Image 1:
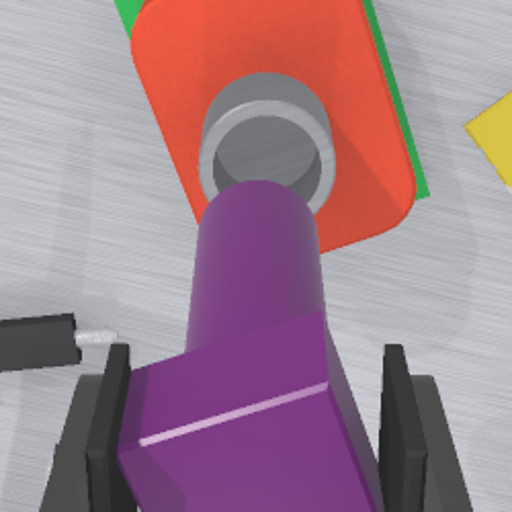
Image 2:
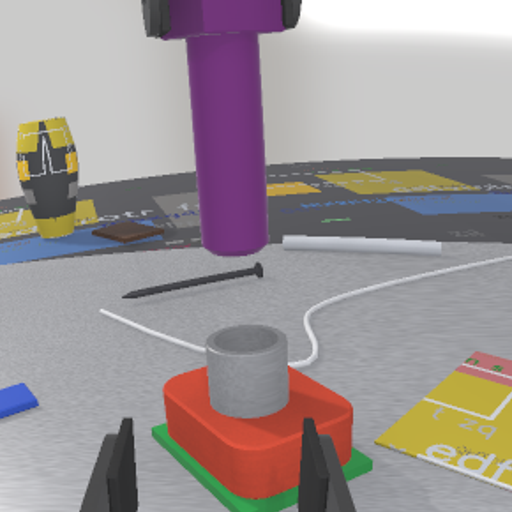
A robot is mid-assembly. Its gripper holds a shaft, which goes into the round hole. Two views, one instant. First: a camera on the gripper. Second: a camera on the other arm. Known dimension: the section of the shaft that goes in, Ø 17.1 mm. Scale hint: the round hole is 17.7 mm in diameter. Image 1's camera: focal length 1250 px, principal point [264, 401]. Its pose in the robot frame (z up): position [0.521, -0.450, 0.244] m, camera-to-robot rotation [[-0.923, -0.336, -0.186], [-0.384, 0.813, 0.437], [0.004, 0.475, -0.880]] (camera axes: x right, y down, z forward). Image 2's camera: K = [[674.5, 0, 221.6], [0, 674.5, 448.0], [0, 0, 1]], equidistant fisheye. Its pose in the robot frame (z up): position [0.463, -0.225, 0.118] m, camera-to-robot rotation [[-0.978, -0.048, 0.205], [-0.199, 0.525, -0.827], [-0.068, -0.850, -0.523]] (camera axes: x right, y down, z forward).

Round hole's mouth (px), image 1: [267, 169]
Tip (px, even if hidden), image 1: [257, 231]
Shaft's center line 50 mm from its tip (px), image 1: [257, 401]
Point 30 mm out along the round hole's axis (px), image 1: [268, 235]
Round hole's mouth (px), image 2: [246, 338]
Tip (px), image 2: [235, 249]
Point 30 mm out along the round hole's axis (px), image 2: [239, 231]
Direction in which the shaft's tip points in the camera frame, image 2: [0.06, 0.84, 0.54]
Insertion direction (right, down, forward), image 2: [0.07, 0.85, 0.52]
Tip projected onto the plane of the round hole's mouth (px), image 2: [241, 341]
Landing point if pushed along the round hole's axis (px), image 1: [257, 175]
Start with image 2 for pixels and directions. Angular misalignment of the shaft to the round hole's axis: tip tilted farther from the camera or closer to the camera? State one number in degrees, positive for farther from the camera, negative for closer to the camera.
1
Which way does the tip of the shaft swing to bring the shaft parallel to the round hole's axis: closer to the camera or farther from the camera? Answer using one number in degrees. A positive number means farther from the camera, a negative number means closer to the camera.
-1
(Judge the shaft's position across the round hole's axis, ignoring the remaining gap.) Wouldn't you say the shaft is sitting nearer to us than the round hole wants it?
Yes
